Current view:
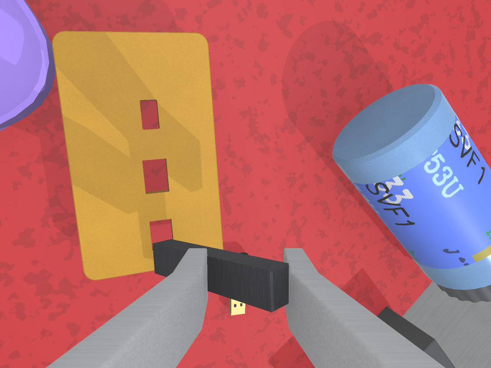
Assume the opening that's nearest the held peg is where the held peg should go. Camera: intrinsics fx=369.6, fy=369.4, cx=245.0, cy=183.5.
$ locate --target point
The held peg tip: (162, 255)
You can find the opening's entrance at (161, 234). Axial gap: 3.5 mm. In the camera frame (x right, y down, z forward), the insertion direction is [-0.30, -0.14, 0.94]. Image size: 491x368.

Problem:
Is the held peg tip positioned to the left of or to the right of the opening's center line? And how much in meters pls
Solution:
left, 0.0026 m

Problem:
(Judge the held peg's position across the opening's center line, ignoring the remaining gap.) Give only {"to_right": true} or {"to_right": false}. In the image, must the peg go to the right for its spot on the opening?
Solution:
{"to_right": true}

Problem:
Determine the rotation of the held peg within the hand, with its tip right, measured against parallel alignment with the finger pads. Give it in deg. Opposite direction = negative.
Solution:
-46

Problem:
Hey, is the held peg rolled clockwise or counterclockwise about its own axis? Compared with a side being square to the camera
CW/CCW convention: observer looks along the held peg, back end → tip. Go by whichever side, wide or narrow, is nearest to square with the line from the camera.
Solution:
counterclockwise

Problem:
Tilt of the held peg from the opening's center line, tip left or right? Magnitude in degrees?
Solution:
left, 29°

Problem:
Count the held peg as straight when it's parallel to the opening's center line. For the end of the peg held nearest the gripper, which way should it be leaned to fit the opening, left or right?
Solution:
left

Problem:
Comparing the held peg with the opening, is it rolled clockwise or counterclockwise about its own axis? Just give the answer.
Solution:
clockwise

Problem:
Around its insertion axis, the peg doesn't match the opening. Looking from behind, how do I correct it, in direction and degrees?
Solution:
Counter-clockwise by 3°

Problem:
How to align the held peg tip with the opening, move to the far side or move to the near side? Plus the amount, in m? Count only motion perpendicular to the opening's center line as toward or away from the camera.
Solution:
near side, 0.0084 m
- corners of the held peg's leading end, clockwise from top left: (153, 244), (168, 240), (170, 266), (155, 271)
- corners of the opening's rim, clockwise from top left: (149, 221), (171, 218), (174, 247), (152, 250)
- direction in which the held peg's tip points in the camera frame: [-0.71, -0.01, 0.70]
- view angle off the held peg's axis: 35°
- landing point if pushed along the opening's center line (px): (161, 253)
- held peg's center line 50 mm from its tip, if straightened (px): (175, 304)
